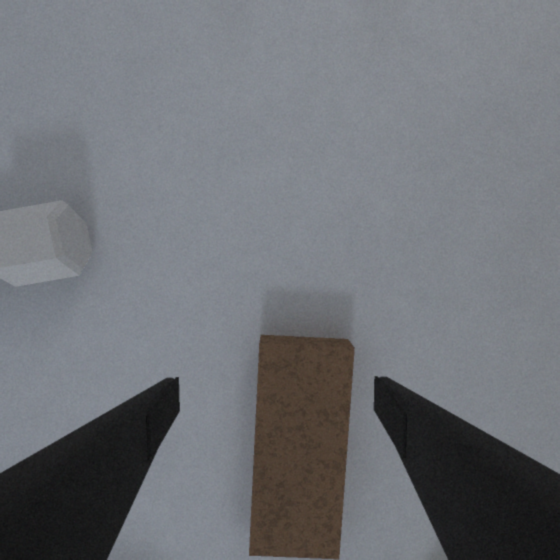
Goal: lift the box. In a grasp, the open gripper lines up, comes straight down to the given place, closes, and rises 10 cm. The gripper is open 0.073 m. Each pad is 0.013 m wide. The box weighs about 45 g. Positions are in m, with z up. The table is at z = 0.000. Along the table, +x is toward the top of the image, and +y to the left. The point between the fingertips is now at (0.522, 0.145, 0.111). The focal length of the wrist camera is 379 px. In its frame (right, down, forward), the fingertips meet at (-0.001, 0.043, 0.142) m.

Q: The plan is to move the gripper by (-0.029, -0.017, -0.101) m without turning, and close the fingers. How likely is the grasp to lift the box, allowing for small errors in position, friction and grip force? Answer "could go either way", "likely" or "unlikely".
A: likely

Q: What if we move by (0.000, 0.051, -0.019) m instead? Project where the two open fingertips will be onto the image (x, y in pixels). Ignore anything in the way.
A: (70, 376) and (242, 375)

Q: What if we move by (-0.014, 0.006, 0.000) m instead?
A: (163, 429) and (356, 428)

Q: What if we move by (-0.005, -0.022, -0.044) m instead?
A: (247, 368) and (395, 367)
